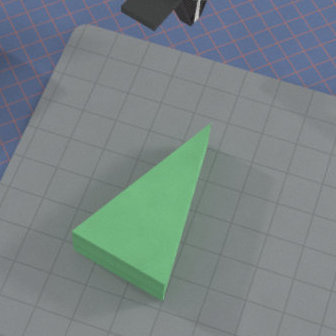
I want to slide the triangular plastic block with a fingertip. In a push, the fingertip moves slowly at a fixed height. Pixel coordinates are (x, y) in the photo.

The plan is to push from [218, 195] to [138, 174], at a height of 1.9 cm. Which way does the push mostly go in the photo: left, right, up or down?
left

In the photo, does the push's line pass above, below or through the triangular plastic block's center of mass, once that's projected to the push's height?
Above it

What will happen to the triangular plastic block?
It slides, and turns counterclockwise by about 40° (seen from above).
